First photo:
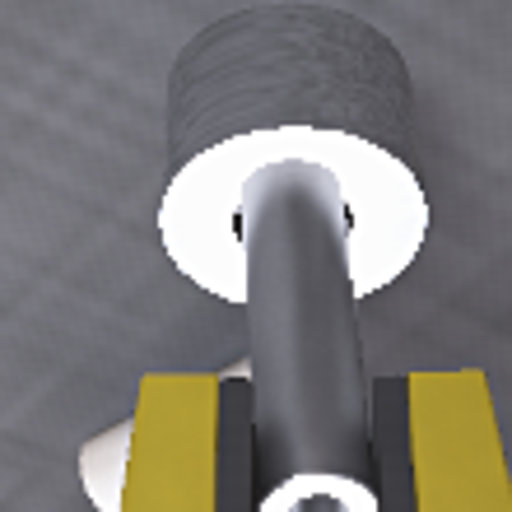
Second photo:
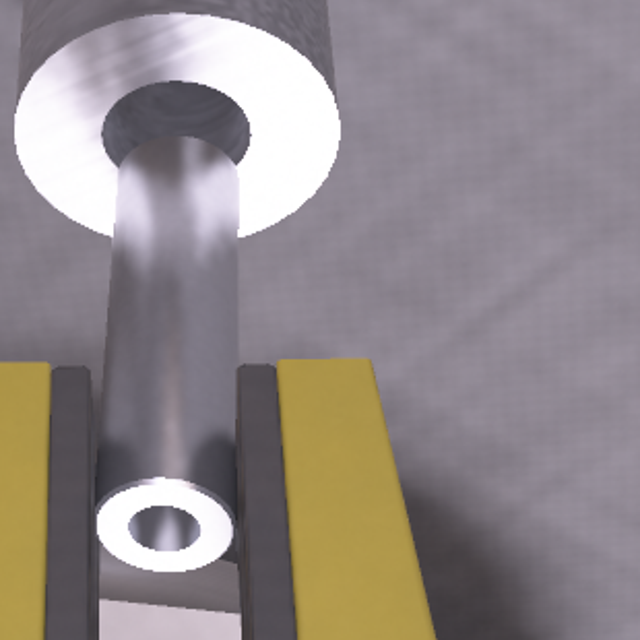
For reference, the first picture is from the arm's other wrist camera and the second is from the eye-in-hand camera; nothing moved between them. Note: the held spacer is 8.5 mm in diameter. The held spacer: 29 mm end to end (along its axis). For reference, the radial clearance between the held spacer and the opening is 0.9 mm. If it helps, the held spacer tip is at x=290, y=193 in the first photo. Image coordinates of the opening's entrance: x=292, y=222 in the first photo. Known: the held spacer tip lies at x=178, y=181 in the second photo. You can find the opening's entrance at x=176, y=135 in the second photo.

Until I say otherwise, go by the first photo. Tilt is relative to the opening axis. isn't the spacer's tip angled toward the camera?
yes
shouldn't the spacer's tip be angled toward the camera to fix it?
no
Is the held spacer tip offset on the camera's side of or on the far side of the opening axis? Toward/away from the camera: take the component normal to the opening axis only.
Camera's side
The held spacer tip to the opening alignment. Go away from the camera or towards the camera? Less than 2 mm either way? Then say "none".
Away
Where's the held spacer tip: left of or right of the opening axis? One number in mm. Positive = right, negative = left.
-0.1
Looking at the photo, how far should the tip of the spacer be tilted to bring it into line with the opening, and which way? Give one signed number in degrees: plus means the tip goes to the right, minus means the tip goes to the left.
2°
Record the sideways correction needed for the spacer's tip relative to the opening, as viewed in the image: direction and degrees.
Right, 2°
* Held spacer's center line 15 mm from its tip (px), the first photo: x=303, y=341
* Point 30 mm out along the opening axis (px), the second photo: x=182, y=502
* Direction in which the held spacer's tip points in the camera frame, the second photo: [0.09, -0.59, 0.80]
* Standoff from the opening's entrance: 0.4 mm
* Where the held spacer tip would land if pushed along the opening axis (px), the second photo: x=178, y=177
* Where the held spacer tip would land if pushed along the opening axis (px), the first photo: x=290, y=189
